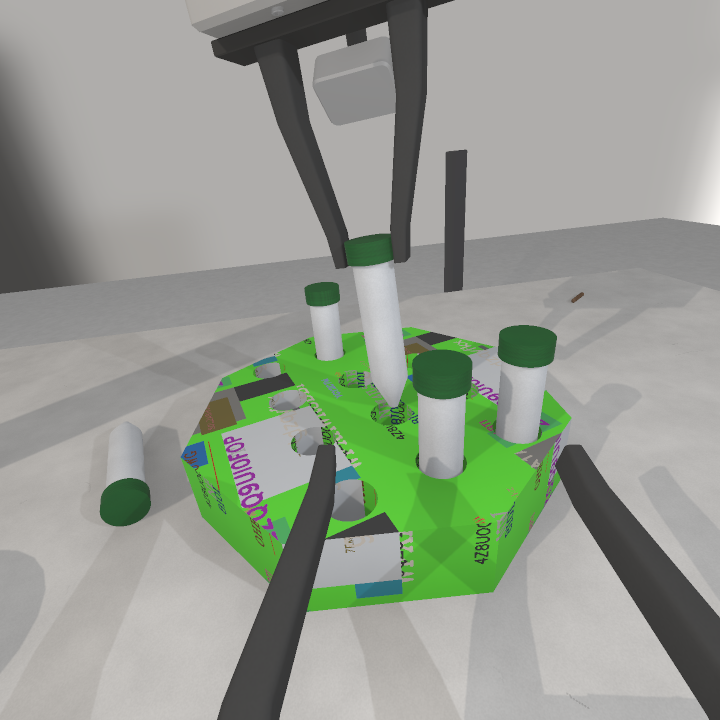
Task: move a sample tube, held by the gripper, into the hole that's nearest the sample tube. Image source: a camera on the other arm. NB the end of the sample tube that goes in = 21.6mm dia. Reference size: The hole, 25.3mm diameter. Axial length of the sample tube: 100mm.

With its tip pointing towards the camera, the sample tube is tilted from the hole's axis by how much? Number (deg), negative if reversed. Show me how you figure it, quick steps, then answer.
If it were straight, the sample tube would be seen about 57° from end-on
It's seen about 58° from end-on
Its tail end leans 58 - 57 = 1° away from the camera, so its tip points towards the camera
Final answer: 1
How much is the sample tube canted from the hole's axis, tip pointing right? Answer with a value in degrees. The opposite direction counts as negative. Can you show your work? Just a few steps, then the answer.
Tip at (393, 405)
50 mm back along its center line: (382, 329)
If it were straight, that would be at (389, 329)
The difference has a component of 7.4 px left
At about 1.79 px/mm, that's 7.4 / 1.79 = 4.1 mm
Its tail end leans asin(4.1 / 50) = 5° that way, so its tip points right
Final answer: 5
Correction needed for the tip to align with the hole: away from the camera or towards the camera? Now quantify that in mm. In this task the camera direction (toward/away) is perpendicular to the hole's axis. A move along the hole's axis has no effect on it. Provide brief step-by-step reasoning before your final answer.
Tip at (393, 405), hole at (391, 413)
Gap along the axis ≈ 1.5 mm
Pushed straight in, it lands at (394, 407)
Its miss has a component of 5.7 px away from the camera
Scale that way ≈ 0.92 px/mm
Offset = 5.7 / 0.92 = 6.2 mm
Final answer: towards, 6.2 mm
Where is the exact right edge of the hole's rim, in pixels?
(412, 412)
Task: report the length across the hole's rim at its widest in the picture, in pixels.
42 px
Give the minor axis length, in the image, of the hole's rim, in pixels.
24 px
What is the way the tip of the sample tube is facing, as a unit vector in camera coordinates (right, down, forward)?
[0.16, 0.90, 0.41]
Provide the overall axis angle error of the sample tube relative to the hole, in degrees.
5°
